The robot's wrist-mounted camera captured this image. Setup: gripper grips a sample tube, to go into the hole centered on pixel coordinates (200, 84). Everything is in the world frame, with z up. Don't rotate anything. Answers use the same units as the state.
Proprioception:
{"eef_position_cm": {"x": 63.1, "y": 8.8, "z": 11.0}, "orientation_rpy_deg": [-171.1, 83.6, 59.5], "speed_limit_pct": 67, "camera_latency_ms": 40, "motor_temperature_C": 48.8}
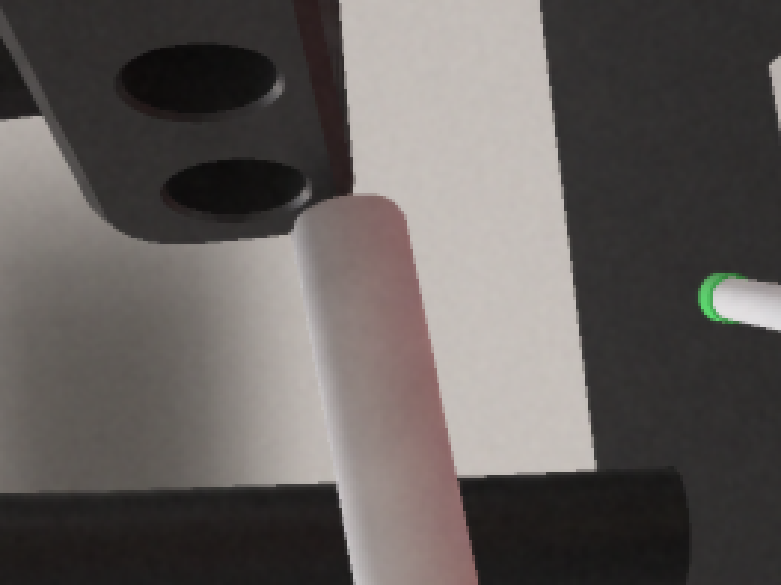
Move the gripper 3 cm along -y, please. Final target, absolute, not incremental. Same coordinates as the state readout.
{"x": 63.1, "y": 5.8, "z": 11.0}
